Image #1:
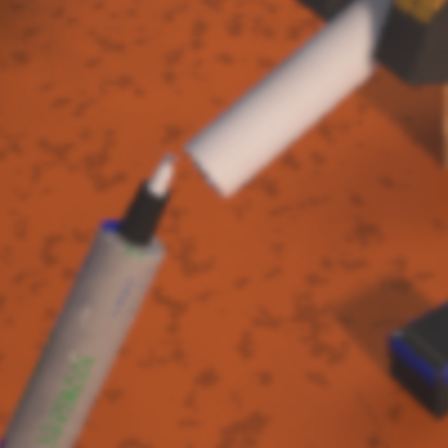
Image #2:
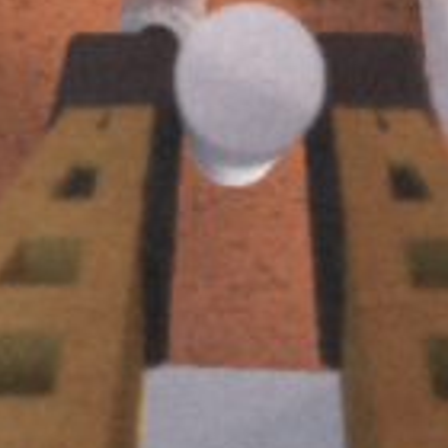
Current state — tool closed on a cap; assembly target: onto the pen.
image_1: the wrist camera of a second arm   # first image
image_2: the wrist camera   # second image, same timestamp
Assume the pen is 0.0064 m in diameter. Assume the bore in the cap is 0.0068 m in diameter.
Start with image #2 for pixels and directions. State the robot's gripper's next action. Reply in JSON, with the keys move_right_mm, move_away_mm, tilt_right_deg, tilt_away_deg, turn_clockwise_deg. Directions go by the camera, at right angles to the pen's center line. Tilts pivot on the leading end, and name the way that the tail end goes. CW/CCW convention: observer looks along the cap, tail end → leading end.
{"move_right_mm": -10.5, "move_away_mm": -1.4, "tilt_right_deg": 1, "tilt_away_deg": 34, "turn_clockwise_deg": 0}
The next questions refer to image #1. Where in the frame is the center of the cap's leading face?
(203, 173)
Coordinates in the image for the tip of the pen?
(171, 157)
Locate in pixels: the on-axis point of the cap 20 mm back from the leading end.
(297, 93)
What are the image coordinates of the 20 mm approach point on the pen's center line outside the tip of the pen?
(219, 53)
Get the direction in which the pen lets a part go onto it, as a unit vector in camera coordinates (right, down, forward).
[-0.39, 0.88, 0.29]
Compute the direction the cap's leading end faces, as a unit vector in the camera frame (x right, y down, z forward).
[-0.76, 0.64, -0.10]
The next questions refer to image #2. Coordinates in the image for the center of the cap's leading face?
(233, 137)
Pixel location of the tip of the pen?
(147, 105)
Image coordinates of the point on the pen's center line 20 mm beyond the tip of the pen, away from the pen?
(132, 201)
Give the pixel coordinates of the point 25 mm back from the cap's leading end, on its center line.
(238, 117)
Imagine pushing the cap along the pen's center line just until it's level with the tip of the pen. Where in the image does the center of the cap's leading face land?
(233, 123)
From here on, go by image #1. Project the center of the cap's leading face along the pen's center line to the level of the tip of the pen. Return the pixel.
(195, 190)
